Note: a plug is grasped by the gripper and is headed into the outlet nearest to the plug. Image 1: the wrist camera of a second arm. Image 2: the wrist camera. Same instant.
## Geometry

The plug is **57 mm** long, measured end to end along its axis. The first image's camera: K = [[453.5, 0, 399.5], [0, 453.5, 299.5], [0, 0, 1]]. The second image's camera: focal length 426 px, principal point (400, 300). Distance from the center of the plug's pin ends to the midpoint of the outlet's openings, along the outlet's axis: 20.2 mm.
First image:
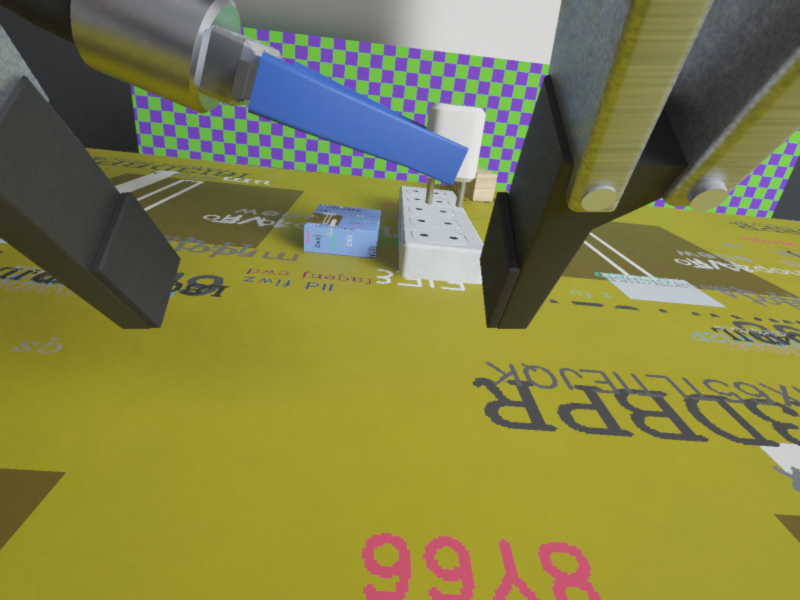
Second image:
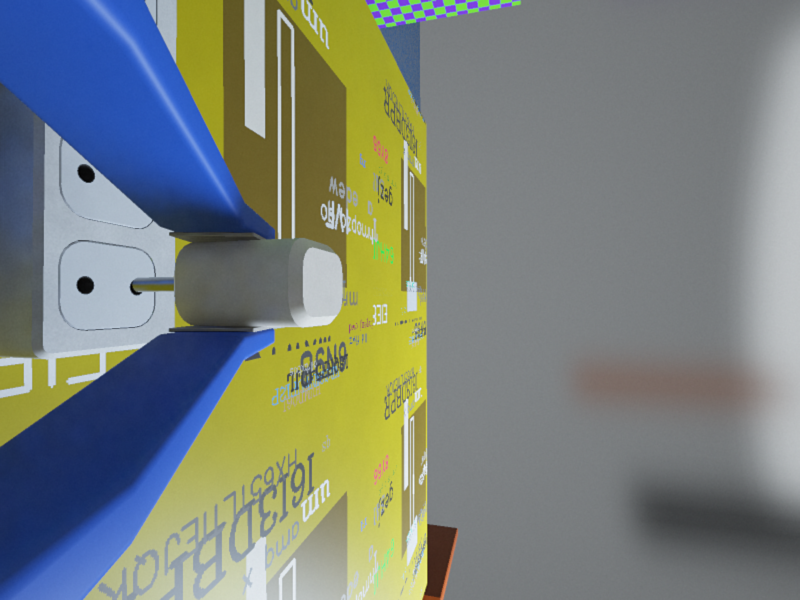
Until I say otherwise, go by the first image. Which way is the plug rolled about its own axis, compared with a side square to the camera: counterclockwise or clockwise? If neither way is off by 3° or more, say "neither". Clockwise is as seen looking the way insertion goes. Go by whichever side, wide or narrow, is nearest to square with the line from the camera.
Counterclockwise
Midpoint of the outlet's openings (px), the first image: (438, 236)
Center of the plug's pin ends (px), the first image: (443, 205)
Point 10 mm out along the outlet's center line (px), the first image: (441, 221)
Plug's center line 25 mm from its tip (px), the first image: (449, 164)
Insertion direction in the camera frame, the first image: [-0.10, 0.90, 0.41]
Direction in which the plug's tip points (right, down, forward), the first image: [-0.10, 0.91, 0.41]
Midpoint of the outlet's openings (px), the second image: (112, 286)
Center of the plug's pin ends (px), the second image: (162, 285)
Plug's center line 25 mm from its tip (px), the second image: (228, 285)
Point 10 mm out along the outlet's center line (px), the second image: (136, 286)
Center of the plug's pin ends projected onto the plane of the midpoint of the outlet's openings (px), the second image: (112, 286)
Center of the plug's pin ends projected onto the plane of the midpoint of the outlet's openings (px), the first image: (439, 236)
